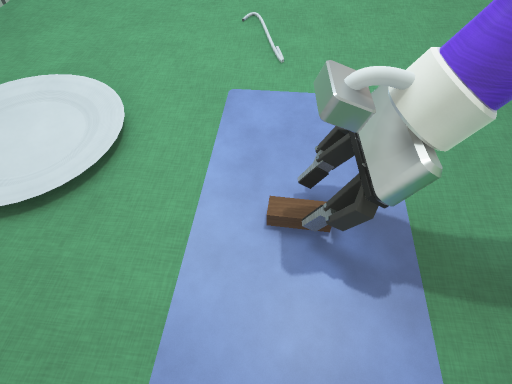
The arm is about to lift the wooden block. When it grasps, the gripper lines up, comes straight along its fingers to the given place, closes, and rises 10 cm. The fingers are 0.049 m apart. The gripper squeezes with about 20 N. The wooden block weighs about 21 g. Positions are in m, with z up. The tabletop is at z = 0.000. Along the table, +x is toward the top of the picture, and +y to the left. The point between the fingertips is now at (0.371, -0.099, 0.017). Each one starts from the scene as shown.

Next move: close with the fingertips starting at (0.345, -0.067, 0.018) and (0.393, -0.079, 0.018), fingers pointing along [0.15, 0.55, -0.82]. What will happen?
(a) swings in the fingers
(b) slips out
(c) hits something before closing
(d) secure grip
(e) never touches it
d

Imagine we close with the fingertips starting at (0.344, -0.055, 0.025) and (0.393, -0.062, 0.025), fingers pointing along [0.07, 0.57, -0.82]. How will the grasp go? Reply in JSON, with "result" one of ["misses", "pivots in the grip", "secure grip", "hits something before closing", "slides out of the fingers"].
{"result": "misses"}

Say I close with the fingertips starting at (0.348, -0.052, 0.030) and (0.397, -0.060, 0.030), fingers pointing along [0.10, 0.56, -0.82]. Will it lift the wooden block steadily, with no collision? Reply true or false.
false
